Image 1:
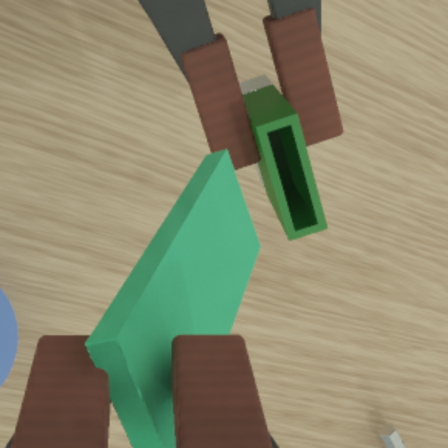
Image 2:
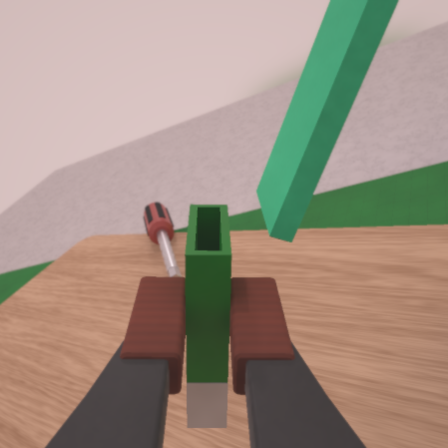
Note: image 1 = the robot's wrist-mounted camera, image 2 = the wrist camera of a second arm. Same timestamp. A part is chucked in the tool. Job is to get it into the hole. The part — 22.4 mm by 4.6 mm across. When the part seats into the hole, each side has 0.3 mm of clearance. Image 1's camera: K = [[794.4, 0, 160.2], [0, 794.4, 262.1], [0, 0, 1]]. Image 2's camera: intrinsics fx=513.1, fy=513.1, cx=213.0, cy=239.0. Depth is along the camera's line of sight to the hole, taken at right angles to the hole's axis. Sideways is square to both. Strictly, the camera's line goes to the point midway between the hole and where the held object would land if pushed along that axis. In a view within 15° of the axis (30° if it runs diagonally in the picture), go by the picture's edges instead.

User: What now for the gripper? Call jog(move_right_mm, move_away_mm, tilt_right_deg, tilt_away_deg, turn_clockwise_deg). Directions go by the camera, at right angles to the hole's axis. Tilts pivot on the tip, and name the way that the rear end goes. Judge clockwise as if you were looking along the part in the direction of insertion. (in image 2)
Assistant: jog(-13.1, -0.2, -17, 1, 2)
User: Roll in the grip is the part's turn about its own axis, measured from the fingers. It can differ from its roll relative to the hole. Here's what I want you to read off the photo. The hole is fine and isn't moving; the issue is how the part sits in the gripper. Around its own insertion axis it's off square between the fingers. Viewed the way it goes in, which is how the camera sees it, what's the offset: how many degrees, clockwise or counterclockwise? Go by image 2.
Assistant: 22 degrees counterclockwise
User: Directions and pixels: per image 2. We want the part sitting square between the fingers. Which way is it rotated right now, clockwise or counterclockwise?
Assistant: Right now it's rotated counterclockwise, by 22°.
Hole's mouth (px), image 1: (293, 179)
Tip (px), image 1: (234, 201)
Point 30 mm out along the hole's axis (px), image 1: (325, 232)
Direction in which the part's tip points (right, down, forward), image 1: [0.26, -0.45, 0.86]
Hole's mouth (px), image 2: (208, 226)
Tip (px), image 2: (272, 215)
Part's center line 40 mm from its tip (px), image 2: (354, 14)
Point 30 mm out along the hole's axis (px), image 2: (209, 78)
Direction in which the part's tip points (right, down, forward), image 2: [-0.31, 0.85, 0.42]
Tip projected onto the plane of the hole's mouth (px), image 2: (271, 228)
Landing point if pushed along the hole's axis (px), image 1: (232, 196)
